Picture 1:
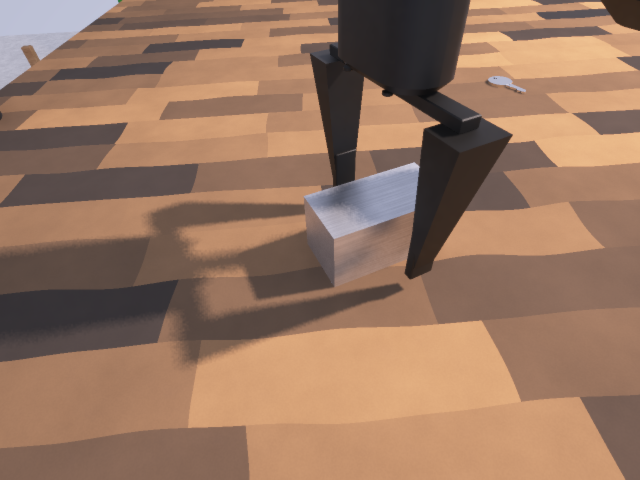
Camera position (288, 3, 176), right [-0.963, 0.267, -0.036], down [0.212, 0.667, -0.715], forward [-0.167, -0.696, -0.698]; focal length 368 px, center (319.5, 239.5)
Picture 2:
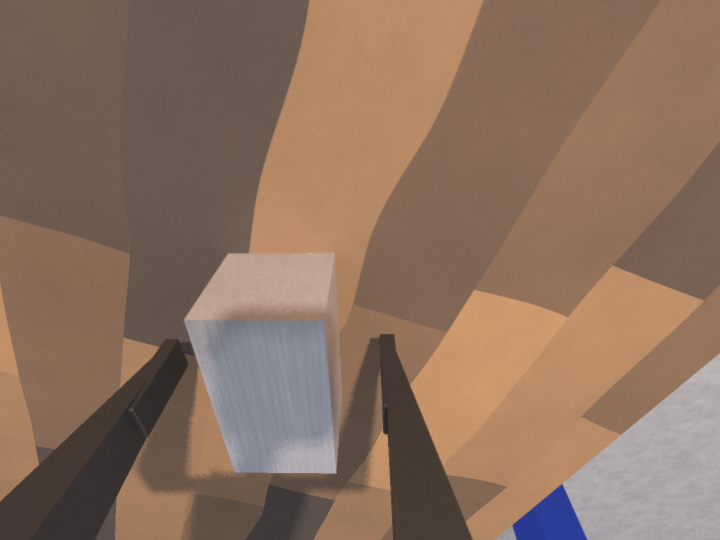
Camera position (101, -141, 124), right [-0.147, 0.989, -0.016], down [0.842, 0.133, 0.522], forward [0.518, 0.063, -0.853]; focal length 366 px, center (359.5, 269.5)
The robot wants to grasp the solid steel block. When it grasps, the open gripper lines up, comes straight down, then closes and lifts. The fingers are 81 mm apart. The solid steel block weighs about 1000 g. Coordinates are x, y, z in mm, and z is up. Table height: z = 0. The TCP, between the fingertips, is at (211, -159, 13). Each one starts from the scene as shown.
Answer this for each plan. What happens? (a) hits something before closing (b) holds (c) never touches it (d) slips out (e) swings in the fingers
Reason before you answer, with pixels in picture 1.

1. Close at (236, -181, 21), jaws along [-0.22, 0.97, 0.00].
Open fingertips: (302, 176) and (363, 243)
Their height above the table: 21 mm
Way in: a finger hits the solid steel block at (381, 219).
Answer: a

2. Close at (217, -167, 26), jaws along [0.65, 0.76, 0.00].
Open fingertips: (340, 248) and (384, 173)
Their height above the table: 26 mm
Way in: a finger hits the solid steel block at (328, 228).
Answer: a
